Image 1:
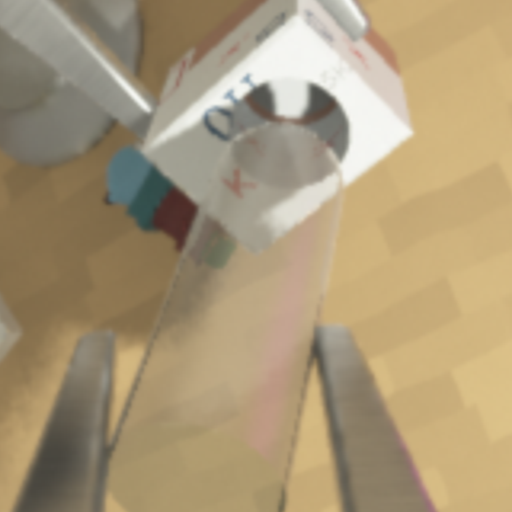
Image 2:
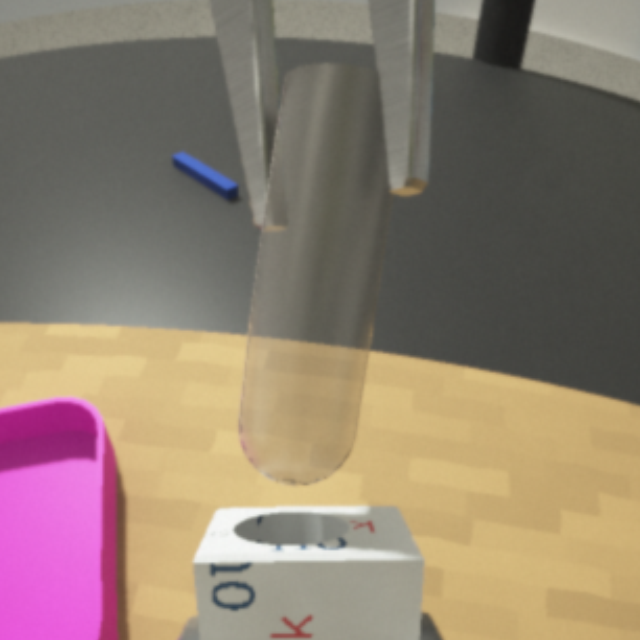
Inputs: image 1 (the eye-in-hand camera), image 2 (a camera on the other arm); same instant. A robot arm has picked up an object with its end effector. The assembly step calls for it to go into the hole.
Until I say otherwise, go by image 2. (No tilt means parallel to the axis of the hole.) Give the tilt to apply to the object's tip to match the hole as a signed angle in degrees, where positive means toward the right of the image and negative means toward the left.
+8°
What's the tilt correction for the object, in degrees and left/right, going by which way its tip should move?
8° right
